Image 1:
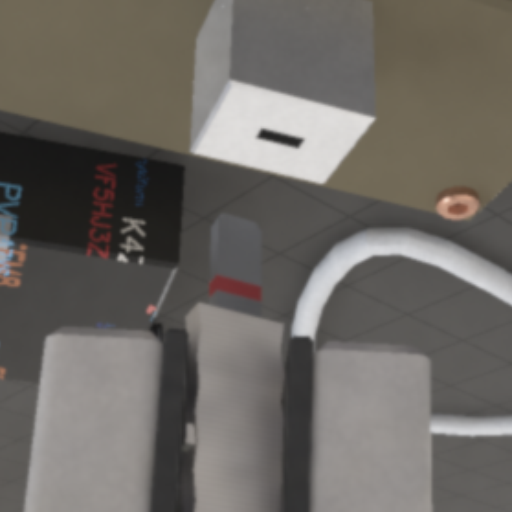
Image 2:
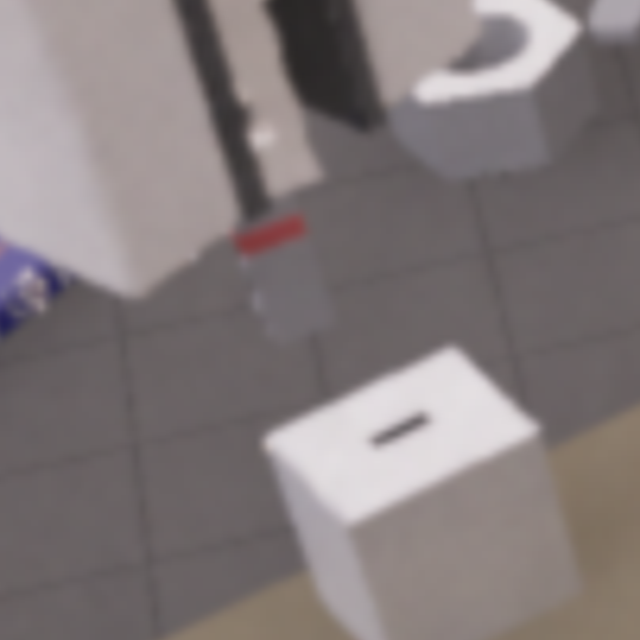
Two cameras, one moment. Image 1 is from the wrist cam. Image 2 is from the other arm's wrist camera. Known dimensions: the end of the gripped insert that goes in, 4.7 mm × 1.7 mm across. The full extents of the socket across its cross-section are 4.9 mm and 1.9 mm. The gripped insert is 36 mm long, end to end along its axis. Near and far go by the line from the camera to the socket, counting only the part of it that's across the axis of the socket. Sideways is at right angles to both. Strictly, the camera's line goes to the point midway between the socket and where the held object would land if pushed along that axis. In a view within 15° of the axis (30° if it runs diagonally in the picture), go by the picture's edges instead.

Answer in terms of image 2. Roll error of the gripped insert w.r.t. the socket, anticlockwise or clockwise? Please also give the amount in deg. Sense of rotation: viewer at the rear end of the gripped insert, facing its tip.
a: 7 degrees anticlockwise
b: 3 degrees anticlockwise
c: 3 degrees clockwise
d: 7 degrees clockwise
d
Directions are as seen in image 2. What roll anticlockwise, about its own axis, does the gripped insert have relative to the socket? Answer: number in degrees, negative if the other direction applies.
-7
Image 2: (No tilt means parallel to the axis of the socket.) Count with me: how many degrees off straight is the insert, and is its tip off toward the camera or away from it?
3 degrees, toward the camera.
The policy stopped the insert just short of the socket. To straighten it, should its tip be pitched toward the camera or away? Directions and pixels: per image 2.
Its tip should be pitched away from the camera.
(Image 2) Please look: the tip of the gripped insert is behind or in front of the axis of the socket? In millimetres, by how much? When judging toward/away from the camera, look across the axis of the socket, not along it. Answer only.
In front, 1 mm
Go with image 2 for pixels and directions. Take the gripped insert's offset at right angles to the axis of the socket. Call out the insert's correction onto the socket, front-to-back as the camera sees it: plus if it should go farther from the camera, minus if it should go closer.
+1 mm
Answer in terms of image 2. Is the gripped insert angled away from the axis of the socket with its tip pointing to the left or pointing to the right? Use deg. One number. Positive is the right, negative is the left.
1
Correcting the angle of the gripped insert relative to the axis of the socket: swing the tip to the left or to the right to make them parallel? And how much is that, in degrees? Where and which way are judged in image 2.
Left, 1 degree
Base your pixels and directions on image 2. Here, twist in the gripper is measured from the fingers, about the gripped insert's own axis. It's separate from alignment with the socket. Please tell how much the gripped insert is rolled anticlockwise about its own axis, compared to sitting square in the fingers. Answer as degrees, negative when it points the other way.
-25
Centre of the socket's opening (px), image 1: [280, 138]
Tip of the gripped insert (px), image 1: [236, 220]
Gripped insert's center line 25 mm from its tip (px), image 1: [233, 455]
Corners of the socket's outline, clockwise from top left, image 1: [261, 127], [305, 138], [298, 148], [255, 138]
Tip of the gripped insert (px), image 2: [303, 331]
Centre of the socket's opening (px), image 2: [399, 430]
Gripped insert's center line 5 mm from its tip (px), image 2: [282, 270]
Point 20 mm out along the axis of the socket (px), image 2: [325, 197]
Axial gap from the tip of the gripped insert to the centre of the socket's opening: 11 mm
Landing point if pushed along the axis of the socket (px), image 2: [345, 457]
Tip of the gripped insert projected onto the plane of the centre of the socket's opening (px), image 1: [239, 128]
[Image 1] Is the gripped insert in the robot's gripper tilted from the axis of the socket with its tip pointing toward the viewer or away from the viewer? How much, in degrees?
Away, 3 degrees
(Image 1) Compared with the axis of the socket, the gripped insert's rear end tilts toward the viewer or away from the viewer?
Toward
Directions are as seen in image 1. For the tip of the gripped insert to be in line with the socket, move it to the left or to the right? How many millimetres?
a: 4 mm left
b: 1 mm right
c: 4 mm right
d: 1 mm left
c
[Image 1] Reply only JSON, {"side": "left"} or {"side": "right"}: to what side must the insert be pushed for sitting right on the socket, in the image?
{"side": "right"}
